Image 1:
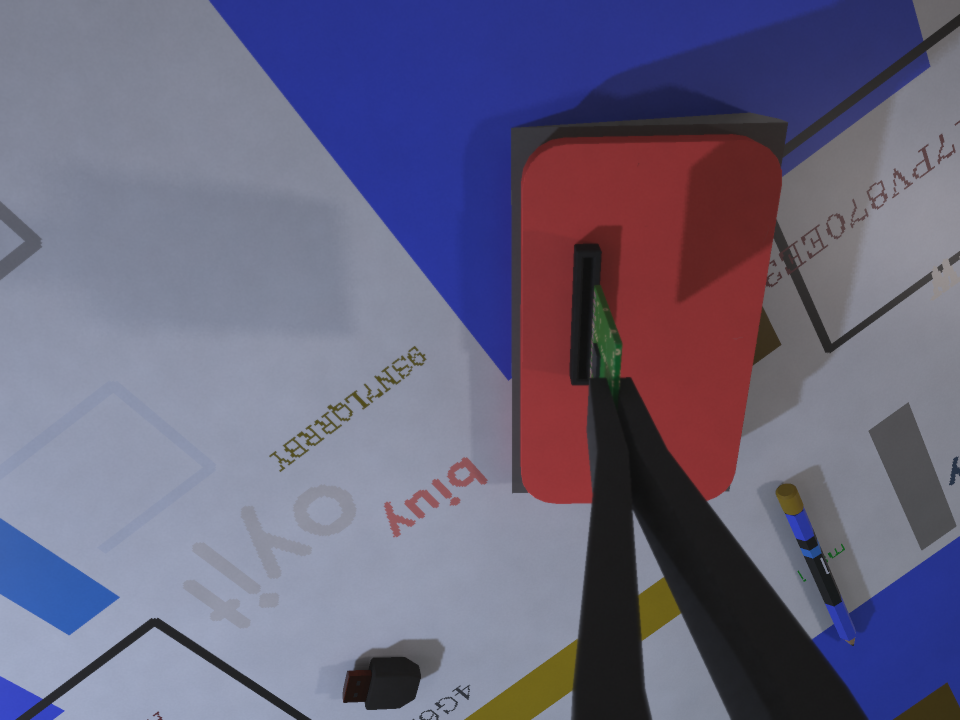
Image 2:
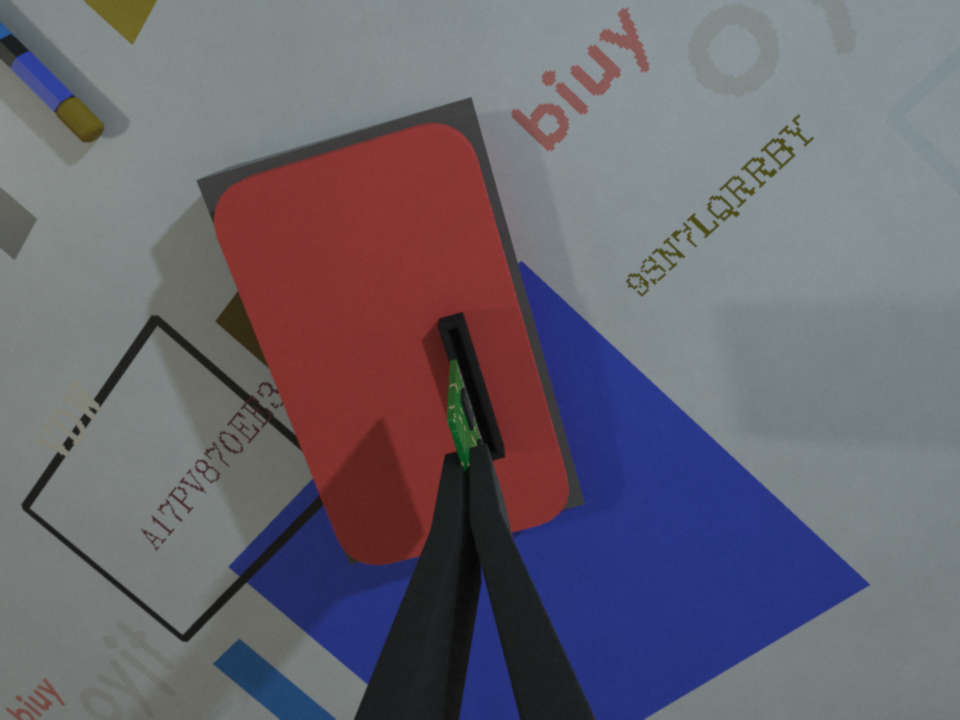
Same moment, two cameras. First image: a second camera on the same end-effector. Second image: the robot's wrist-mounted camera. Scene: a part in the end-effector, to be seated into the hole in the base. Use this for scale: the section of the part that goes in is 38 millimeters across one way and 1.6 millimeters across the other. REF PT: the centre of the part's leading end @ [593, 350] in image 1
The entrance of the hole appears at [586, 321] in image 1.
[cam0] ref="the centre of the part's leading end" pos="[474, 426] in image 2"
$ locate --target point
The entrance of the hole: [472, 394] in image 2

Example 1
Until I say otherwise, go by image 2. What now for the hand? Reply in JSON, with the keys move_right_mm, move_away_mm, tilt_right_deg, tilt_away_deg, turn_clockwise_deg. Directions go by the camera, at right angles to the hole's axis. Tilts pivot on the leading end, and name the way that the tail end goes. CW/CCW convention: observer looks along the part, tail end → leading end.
{"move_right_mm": -0.4, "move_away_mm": -0.4, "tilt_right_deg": 0, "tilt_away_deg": 0, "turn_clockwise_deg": 0}
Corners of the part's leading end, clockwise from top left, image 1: [594, 284], [600, 284], [593, 410], [587, 410]
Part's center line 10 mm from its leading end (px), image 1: [598, 367]
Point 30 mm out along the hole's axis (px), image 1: [599, 366]
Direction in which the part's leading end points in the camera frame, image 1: [0.02, -0.44, 0.90]
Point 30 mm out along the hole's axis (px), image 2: [473, 440]
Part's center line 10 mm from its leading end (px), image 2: [474, 443]
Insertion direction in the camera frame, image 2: [-0.01, -0.34, 0.94]
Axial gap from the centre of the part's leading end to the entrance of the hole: 21.1 mm
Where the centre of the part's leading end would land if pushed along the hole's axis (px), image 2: [473, 395]
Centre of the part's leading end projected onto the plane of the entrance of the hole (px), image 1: [585, 320]

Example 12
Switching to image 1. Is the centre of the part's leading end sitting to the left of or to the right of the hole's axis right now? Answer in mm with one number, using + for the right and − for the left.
-0.1
